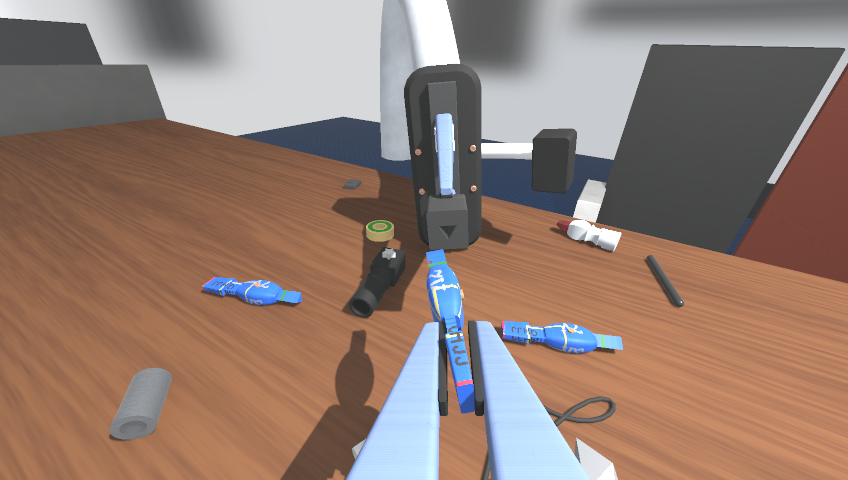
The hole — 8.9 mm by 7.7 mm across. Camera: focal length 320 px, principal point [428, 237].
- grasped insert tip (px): [435, 254]
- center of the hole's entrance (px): [447, 230]
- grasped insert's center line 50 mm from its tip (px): [451, 329]
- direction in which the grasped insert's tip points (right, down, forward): [-0.10, -0.47, 0.88]
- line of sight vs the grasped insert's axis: 32°
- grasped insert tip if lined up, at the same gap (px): [448, 252]
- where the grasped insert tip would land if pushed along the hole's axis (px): [436, 232]

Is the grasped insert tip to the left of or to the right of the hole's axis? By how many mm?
left, 6 mm

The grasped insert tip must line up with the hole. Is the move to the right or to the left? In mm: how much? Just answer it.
right, 6 mm

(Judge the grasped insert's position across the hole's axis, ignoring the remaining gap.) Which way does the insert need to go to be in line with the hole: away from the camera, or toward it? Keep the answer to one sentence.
It needs to go toward the camera.

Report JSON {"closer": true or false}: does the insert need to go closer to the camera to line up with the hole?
{"closer": true}

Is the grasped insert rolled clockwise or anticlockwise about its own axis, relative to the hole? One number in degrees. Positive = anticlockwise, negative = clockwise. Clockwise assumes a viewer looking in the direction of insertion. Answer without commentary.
5

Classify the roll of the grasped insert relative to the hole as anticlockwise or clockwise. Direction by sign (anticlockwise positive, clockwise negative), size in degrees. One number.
5
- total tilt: 8°
